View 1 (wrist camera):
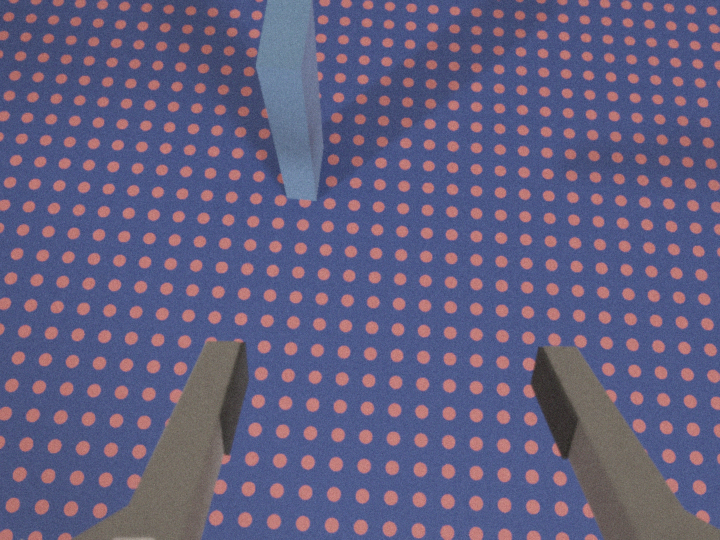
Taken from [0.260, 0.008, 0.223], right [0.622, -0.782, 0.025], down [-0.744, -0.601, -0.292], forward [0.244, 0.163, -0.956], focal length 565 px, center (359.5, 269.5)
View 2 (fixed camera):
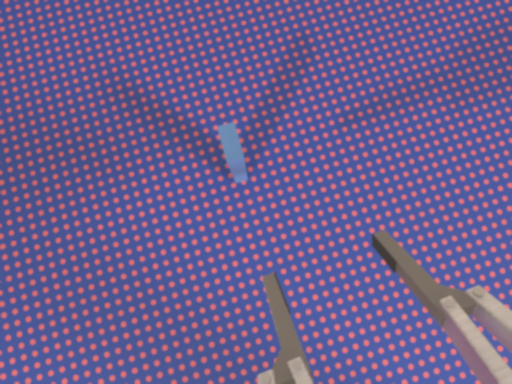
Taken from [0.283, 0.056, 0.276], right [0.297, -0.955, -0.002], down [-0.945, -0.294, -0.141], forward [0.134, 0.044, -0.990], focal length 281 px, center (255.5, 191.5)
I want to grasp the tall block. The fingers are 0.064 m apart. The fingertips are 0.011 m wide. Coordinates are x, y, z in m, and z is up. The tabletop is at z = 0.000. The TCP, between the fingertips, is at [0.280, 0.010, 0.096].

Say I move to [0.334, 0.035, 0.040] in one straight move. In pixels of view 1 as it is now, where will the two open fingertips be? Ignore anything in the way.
[327, 216] and [510, 220]

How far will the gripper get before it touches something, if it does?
All the way
